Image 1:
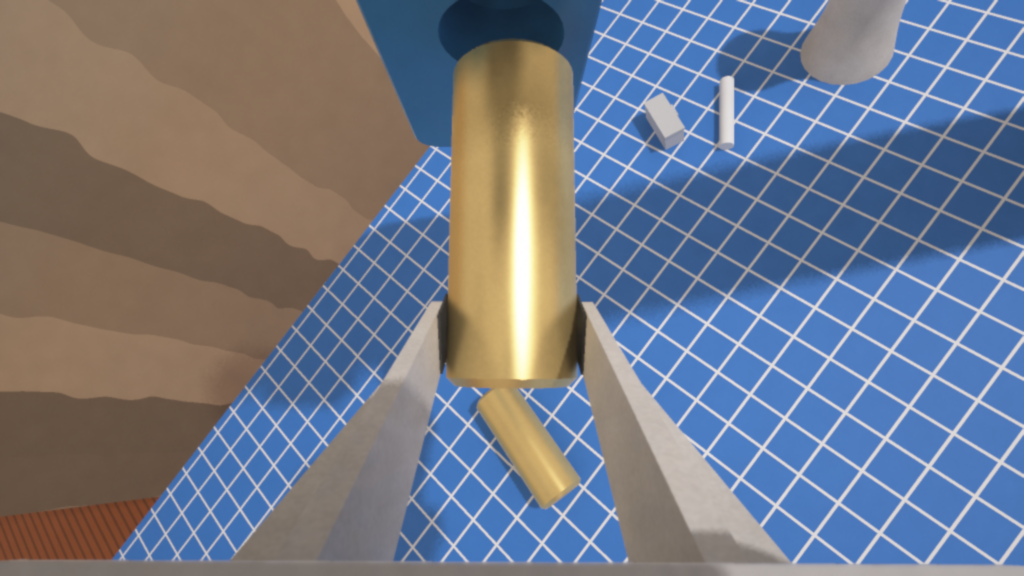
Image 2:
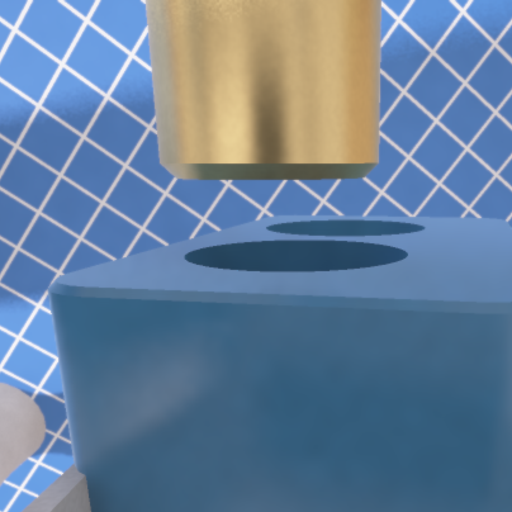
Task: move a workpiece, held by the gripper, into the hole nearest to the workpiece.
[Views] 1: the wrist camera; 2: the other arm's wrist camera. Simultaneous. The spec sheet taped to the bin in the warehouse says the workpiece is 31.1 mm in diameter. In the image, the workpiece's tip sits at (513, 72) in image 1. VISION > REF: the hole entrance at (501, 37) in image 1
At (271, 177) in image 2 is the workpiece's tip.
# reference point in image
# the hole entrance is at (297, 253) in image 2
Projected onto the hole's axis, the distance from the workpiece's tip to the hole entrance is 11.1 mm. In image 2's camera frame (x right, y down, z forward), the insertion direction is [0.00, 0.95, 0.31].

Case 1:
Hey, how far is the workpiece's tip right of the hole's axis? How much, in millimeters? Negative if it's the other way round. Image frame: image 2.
-3

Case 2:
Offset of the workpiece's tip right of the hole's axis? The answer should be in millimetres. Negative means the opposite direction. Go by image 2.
-3

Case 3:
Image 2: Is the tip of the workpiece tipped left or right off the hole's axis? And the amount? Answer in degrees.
0 degrees
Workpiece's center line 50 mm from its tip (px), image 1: (512, 259)
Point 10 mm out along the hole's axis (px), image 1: (501, 71)
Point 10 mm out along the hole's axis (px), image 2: (295, 184)
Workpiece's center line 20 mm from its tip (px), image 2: (266, 23)
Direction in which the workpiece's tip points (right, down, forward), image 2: [0.00, 0.95, 0.31]
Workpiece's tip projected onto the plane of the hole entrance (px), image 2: (274, 253)
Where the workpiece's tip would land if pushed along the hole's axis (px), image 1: (513, 33)
